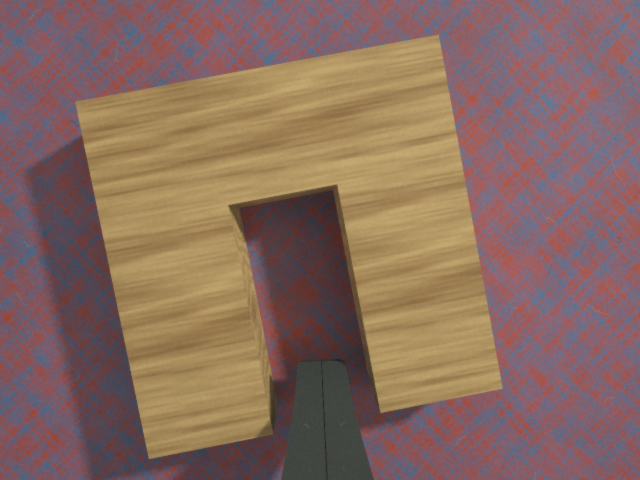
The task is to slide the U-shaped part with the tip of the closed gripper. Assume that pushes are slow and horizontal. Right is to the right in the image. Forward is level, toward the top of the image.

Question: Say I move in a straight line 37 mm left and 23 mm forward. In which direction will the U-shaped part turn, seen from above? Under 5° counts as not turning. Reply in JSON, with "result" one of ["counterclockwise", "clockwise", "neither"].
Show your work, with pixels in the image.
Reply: The push goes from [321, 372] to [174, 285].
In the image, it goes mostly left.
The center of mass is at [291, 232].
The push's line passes below the center of mass.
Pushing left, below the center of mass, turns it clockwise.
Answer: {"result": "clockwise"}

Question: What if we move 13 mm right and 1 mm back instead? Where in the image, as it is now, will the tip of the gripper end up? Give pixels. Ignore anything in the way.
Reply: [373, 377]
